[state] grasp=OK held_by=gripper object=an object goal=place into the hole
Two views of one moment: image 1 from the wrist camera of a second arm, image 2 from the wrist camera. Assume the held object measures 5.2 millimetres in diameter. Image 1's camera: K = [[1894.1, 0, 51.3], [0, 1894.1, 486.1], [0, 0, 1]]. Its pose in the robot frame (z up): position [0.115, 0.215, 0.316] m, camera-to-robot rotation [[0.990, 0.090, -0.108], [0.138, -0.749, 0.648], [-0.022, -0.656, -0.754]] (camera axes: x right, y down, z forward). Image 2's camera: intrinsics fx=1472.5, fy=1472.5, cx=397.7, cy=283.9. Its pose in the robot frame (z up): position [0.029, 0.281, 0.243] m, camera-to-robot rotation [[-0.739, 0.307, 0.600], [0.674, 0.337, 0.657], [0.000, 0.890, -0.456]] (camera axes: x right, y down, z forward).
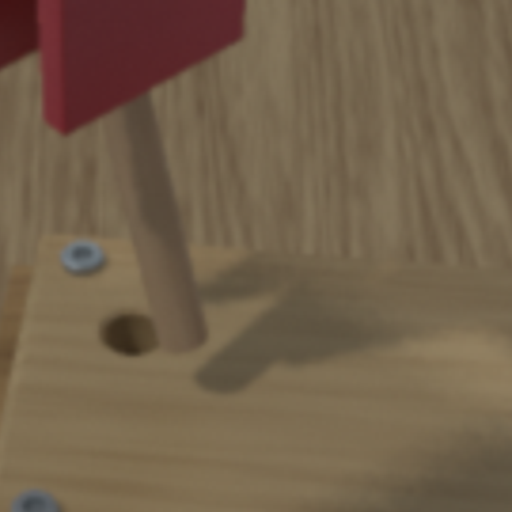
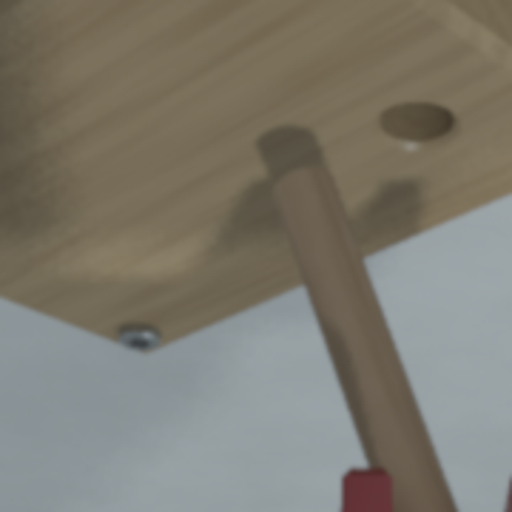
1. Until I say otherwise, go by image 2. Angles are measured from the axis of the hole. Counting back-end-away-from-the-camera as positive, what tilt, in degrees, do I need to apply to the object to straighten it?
2 degrees

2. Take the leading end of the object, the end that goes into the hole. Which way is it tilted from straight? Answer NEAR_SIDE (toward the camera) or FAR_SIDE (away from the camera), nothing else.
FAR_SIDE

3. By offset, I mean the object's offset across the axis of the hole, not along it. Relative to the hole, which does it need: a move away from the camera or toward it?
away

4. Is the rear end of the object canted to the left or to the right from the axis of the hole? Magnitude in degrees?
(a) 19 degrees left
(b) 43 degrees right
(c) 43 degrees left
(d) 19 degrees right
d

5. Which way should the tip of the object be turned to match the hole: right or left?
Right

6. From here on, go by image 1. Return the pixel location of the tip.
(184, 339)

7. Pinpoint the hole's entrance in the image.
(133, 331)

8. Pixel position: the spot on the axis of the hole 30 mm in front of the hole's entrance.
(136, 106)

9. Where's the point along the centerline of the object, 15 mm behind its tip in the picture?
(151, 211)

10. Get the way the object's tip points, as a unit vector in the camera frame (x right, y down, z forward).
[0.25, 0.79, 0.56]

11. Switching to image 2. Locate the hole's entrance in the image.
(416, 126)

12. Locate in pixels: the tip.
(302, 186)

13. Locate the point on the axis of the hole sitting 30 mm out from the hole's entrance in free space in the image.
(419, 453)

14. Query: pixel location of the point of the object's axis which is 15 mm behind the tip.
(357, 338)

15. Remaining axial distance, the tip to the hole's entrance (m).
0.007 m

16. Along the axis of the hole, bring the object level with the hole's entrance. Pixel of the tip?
(304, 116)

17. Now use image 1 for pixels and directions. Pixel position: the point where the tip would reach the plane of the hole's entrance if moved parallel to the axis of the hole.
(182, 386)

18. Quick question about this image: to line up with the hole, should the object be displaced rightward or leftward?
It should be displaced leftward.

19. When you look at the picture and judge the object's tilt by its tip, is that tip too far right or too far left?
The tip is too far right.

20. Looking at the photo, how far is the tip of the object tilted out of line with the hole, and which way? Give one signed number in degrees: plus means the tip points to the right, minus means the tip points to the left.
14°

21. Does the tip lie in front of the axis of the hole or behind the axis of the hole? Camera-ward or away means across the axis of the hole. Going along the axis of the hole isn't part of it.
In front
